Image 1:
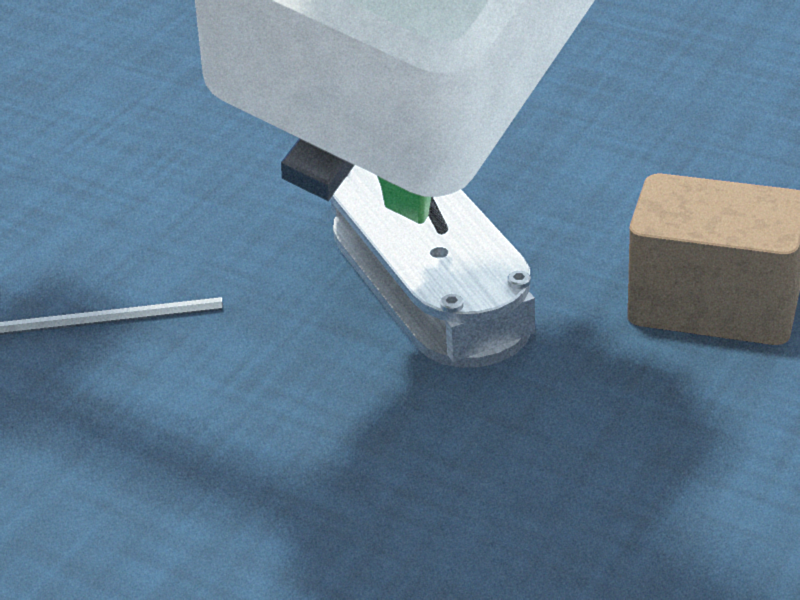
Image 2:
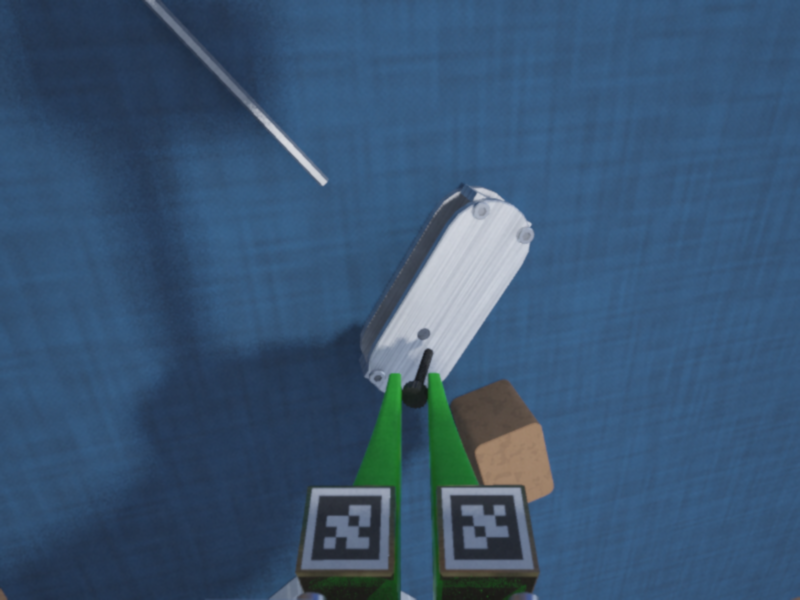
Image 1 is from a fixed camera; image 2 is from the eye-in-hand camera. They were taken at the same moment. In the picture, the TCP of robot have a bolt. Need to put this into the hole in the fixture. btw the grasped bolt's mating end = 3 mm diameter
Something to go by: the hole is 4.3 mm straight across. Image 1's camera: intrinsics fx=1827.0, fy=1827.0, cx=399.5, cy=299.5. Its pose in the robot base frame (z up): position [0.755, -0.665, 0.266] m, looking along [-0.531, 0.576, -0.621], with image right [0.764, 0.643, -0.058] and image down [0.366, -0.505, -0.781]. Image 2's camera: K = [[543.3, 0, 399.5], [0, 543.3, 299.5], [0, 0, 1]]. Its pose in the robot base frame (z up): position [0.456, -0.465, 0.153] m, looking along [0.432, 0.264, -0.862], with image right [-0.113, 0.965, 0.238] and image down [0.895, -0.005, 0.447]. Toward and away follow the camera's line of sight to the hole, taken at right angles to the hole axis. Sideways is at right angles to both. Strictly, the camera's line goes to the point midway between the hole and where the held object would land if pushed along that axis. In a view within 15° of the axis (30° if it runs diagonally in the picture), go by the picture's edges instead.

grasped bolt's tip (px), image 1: x=442, y=229
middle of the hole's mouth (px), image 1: x=439, y=252
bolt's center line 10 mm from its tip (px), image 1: x=431, y=208
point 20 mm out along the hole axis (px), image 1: x=435, y=180
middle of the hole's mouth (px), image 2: x=423, y=334
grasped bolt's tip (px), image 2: x=428, y=351
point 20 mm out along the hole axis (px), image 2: x=443, y=370
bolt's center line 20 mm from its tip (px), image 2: x=414, y=394
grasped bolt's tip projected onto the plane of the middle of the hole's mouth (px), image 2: x=422, y=339
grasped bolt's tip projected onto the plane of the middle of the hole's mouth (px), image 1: x=443, y=255
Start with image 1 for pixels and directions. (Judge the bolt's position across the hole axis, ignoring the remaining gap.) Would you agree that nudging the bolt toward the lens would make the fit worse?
Yes
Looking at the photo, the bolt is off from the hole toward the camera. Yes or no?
Yes
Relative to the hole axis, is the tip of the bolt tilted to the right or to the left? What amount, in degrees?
right, 13 deg
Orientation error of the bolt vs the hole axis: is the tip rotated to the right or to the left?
right
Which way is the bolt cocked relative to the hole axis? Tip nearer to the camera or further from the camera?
further
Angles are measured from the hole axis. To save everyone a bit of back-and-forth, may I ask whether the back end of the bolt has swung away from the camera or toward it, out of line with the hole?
Toward
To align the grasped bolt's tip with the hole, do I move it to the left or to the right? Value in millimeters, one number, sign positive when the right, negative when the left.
-1.1
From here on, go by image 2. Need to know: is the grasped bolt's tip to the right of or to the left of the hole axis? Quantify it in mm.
left, 1.2 mm
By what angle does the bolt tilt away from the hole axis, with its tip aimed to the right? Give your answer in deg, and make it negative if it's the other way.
26
